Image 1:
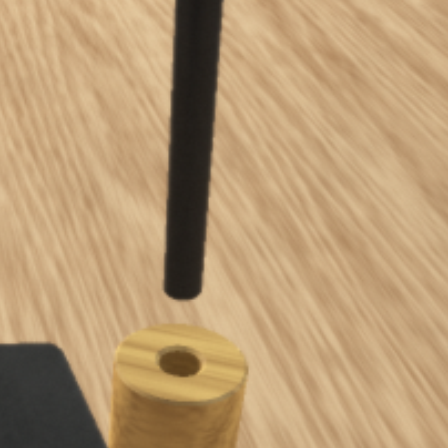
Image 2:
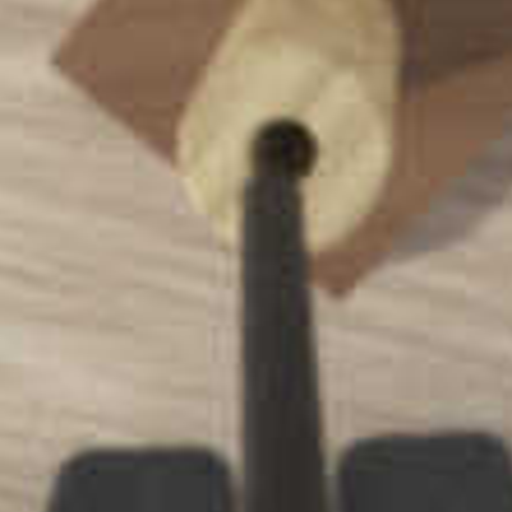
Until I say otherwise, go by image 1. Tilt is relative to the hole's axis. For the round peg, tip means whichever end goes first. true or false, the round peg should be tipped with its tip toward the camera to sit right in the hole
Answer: true
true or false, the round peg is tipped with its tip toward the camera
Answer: false
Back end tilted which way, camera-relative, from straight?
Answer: Toward the camera.
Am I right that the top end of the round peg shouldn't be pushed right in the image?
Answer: No
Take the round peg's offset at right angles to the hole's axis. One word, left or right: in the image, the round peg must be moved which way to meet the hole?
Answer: right
